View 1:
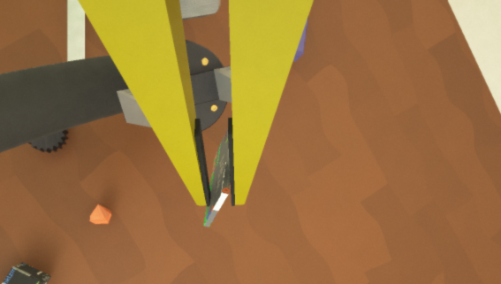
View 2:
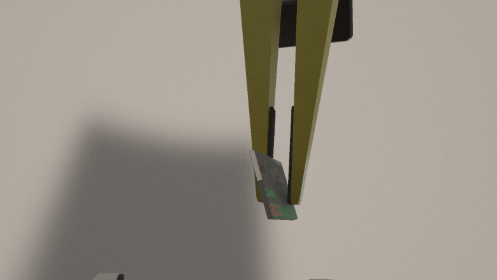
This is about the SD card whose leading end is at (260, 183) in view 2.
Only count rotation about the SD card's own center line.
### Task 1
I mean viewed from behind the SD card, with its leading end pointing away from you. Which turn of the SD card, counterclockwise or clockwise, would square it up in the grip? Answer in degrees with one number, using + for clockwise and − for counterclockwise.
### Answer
-19.1
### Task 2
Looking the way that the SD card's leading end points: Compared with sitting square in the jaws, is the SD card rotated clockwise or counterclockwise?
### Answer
clockwise
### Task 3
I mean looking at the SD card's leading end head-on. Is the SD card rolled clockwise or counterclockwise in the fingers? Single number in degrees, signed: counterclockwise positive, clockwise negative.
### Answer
19.1
